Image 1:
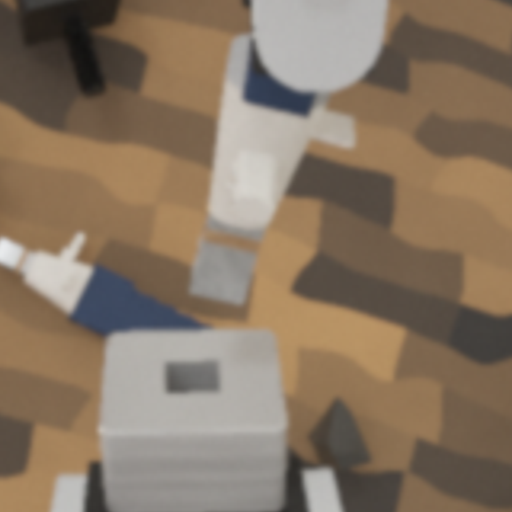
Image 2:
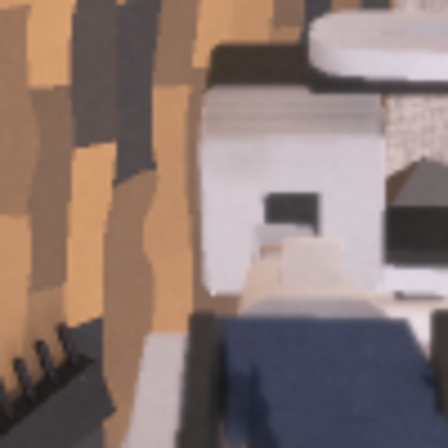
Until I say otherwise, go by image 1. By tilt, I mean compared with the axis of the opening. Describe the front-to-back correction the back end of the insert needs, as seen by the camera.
Leaning away from the camera
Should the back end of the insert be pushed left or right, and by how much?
Left, 13°
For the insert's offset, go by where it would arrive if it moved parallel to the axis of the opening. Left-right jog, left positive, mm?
3 mm
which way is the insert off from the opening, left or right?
right
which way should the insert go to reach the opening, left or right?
left
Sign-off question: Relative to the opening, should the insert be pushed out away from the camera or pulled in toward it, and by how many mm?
In toward the camera, 1 mm
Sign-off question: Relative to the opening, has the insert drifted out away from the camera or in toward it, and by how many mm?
Out away from the camera, 1 mm
